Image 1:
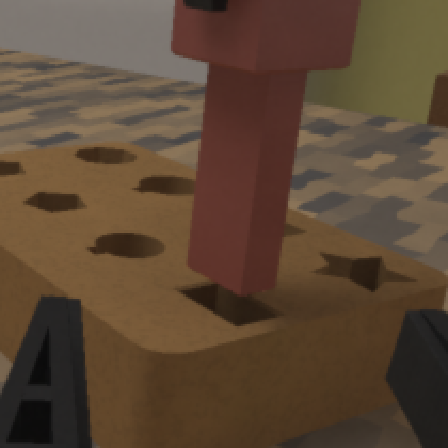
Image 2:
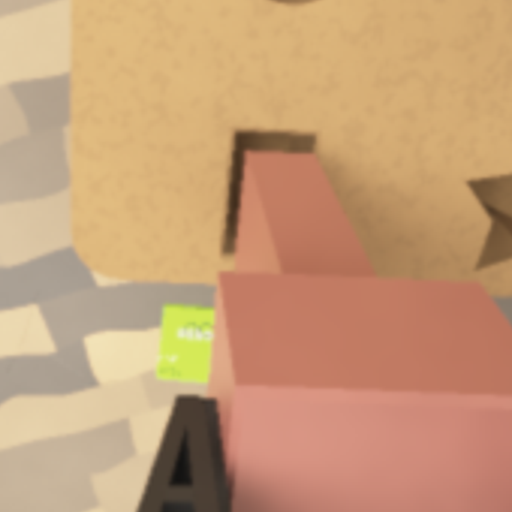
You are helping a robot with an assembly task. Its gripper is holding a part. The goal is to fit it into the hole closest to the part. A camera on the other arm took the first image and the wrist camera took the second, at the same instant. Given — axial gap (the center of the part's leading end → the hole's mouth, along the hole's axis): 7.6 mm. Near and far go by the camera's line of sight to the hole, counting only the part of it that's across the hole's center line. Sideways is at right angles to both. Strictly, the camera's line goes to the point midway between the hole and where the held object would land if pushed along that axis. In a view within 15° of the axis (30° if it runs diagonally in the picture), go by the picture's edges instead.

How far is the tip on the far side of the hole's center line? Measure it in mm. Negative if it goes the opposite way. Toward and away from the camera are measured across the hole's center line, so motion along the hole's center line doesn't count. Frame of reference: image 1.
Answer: 0.3
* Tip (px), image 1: (229,278)
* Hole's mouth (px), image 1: (227,301)
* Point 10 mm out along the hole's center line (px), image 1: (231,271)
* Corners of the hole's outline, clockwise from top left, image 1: (176,288), (218,279), (280,314), (237,325)
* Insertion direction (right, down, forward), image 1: [-0.04, 0.94, 0.35]
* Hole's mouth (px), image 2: (268,197)
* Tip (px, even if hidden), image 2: (273,209)
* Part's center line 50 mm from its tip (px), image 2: (311,327)
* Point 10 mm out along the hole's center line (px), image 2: (274,215)
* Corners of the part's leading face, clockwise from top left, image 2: (248,153), (311,156), (296,261), (237,259)
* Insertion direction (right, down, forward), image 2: [0.00, -0.50, 0.87]
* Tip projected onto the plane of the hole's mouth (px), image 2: (269,196)
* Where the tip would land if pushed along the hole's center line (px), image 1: (226,300)
